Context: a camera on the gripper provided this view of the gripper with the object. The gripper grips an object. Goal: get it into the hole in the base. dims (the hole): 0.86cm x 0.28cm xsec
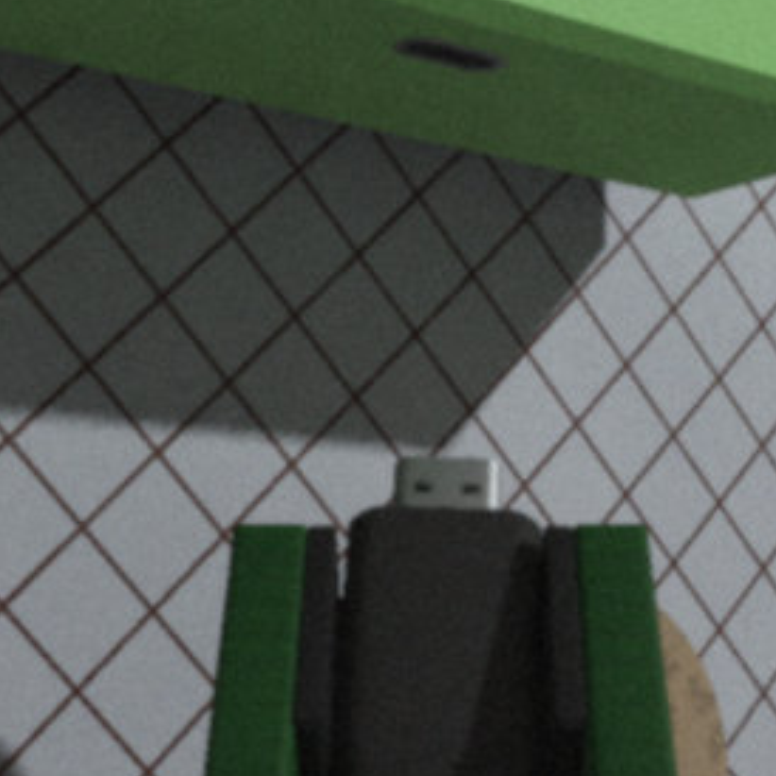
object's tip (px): [448, 465]
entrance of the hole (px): [450, 54]
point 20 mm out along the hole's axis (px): [448, 302]
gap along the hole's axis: 32.9 mm
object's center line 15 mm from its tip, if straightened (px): [446, 659]
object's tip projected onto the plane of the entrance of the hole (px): [451, 54]

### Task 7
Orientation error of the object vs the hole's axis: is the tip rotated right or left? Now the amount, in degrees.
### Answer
1 degree right

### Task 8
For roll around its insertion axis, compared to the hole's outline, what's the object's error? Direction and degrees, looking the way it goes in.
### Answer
Counterclockwise 37°

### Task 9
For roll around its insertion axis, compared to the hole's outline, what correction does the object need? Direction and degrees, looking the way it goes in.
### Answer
Clockwise 37°

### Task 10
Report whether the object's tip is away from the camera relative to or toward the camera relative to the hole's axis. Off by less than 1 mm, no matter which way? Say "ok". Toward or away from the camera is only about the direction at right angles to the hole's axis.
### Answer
ok

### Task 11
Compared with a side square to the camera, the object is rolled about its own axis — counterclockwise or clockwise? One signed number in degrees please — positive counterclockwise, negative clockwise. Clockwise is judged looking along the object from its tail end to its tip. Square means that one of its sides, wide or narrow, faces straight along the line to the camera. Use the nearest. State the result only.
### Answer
1

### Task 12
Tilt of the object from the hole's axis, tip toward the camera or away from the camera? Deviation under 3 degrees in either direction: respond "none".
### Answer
away

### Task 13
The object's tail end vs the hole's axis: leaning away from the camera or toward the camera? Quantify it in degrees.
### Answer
34 degrees toward
